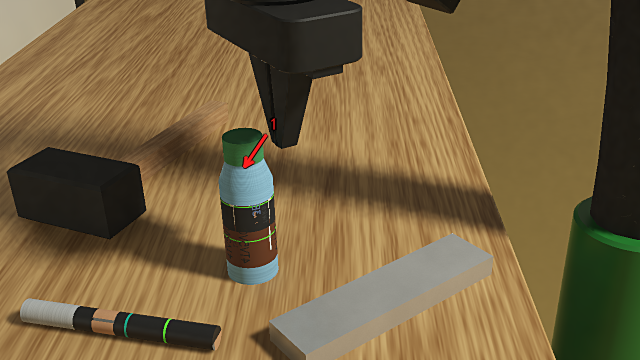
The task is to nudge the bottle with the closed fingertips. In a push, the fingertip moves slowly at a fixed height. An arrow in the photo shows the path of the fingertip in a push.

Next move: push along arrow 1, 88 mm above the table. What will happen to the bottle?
It starts to tip over.
